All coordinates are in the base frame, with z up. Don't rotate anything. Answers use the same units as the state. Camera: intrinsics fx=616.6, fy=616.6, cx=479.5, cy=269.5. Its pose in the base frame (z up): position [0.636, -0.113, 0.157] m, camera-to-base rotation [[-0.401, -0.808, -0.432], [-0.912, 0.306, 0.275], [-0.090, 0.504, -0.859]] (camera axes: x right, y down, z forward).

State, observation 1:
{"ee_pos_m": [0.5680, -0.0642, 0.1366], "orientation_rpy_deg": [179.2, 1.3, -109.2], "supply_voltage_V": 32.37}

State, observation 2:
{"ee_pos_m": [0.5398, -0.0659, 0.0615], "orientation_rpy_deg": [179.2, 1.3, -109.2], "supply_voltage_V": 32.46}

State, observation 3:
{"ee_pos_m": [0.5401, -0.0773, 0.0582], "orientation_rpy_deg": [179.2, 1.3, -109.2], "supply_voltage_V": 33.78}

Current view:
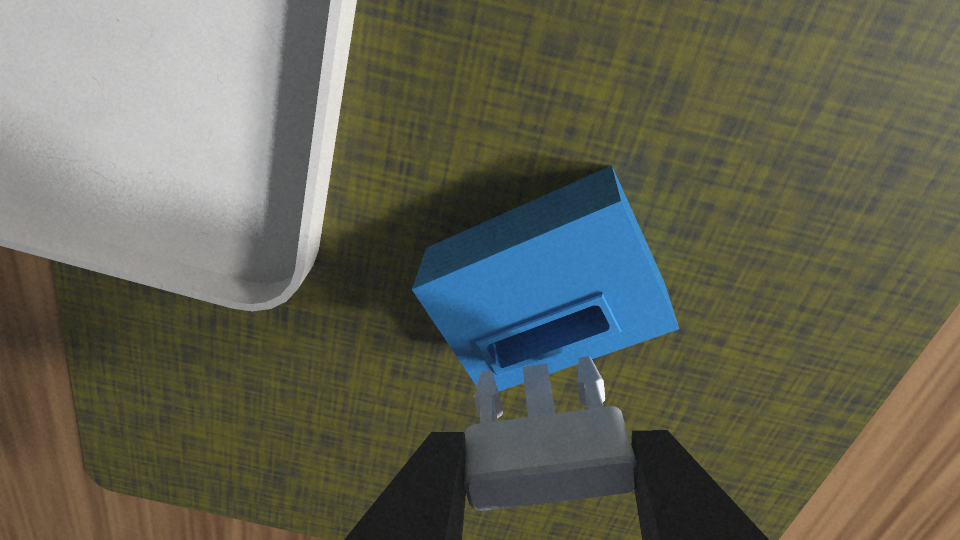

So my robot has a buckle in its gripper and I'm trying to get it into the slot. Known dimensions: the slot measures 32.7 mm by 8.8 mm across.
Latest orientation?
[179.2, 1.3, -109.2]
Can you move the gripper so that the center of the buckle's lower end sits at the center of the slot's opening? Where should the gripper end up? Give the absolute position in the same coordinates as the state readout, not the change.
[0.5449, -0.0820, 0.0501]
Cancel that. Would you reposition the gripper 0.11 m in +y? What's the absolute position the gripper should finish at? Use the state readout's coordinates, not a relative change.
[0.5401, 0.0327, 0.0582]
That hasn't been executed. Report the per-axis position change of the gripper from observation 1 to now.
[-0.0279, -0.0131, -0.0784]
